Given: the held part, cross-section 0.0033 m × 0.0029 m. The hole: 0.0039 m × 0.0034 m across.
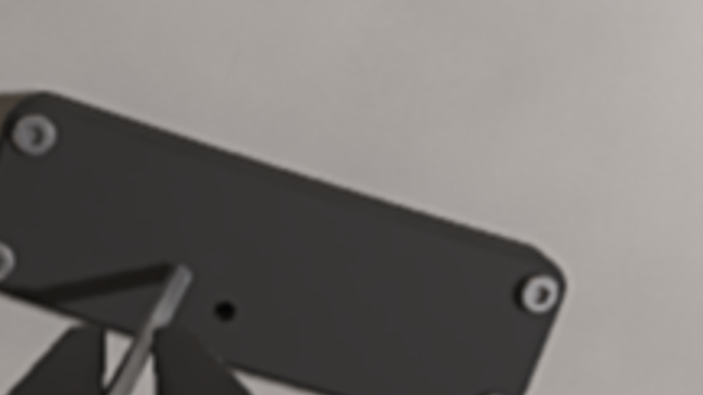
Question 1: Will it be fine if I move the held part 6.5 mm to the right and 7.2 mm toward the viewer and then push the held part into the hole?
No. That move goes the wrong way. Tilt the held part's tail end 13° to the right and 10° toward the viewer, pivoting on its leading end. Turn it 18° clockwise, as seen from its tail end. Move the held part 6.5 mm to the right and 7.2 mm away from the viewer. Then push it straight in.

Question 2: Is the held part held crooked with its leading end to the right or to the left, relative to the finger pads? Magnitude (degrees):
right, 15°
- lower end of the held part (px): [180, 273]
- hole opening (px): [224, 311]
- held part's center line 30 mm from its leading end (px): [131, 367]
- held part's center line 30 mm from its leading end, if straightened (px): [179, 332]
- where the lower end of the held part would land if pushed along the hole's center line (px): [180, 270]
